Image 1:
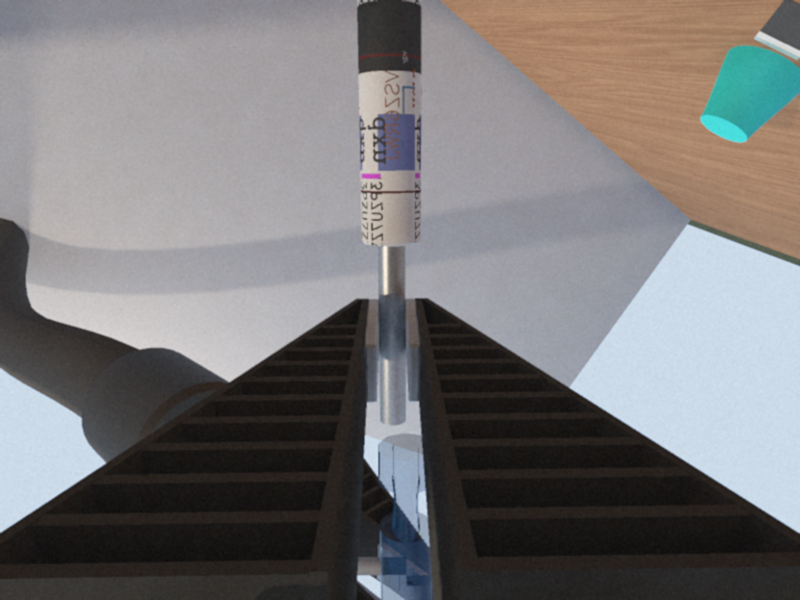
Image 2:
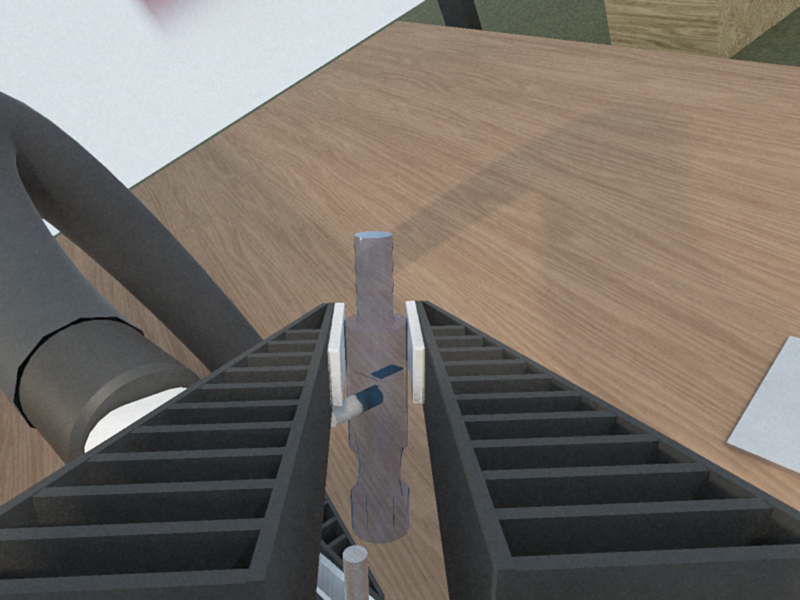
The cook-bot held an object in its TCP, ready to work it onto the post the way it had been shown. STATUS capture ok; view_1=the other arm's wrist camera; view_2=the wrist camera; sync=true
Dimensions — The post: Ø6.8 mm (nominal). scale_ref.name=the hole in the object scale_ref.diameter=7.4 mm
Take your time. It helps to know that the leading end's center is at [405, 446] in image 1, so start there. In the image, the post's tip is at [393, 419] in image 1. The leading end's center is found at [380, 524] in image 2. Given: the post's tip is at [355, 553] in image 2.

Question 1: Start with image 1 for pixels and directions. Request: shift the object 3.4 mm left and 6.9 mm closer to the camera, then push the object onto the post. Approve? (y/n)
Yes. It's already straight, so go ahead.
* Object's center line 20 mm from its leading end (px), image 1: [406, 509]
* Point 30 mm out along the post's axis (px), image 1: [394, 520]
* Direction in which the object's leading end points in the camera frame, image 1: [-0.01, -0.97, -0.24]
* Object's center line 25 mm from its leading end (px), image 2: [378, 442]
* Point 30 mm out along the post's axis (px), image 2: [351, 459]
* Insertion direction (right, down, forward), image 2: [0.01, 0.96, 0.29]
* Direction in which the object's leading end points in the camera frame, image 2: [0.01, 0.96, 0.29]
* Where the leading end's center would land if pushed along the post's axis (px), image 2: [381, 558]
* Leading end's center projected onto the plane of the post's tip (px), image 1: [405, 408]
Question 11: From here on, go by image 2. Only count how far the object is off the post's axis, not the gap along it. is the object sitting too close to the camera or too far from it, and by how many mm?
too close to the camera, 2.6 mm
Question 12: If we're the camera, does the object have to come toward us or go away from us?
away from us
